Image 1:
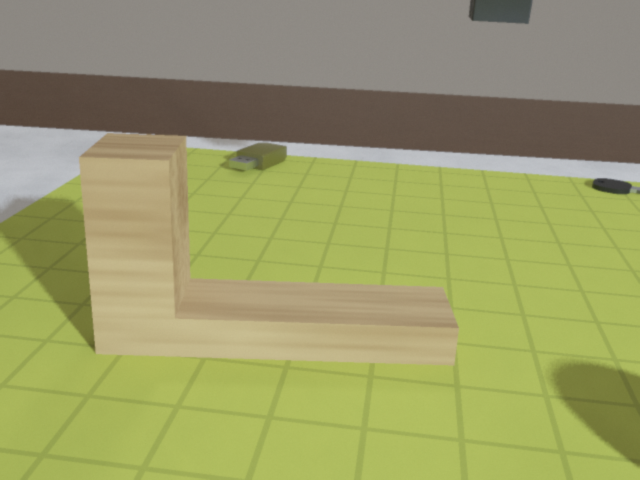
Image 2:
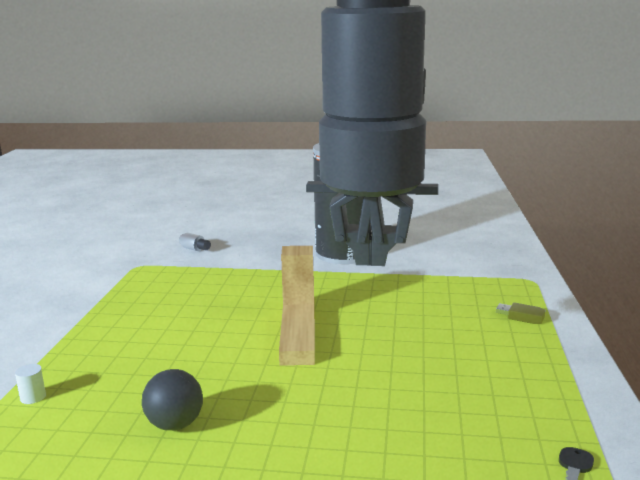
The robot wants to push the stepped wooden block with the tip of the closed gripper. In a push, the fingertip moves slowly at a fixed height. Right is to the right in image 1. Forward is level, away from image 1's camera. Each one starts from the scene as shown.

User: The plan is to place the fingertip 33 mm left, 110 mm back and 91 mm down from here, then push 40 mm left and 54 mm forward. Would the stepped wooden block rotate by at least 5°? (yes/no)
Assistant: yes

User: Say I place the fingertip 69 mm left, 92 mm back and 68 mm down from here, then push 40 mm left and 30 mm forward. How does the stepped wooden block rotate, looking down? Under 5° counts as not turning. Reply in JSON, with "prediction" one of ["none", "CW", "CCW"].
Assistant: {"prediction": "CW"}

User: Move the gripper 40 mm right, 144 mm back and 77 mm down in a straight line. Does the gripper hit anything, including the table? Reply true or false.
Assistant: true

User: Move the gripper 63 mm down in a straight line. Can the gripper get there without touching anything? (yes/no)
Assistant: yes

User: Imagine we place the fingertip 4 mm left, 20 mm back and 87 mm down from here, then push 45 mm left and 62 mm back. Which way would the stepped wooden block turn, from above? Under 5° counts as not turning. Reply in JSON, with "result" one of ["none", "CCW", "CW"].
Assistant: {"result": "CW"}

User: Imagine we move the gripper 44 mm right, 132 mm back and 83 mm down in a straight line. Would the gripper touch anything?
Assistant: Yes
